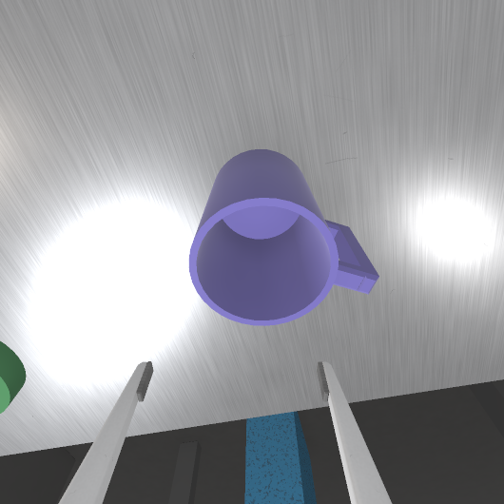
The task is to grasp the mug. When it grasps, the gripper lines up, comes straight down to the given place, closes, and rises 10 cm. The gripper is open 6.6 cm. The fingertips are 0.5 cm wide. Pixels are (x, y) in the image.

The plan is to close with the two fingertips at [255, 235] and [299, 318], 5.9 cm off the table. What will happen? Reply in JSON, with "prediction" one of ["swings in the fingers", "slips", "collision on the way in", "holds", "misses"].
{"prediction": "holds"}
